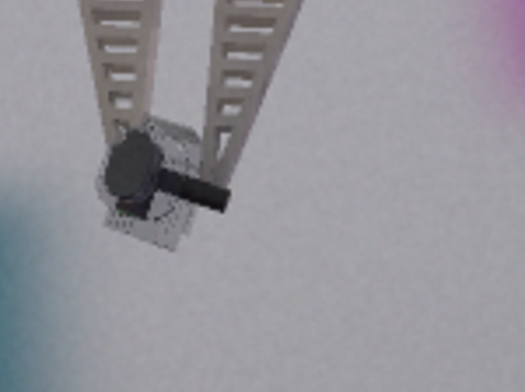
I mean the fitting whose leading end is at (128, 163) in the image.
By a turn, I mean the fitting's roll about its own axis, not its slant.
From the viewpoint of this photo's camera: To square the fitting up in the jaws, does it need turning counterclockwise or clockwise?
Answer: Counterclockwise
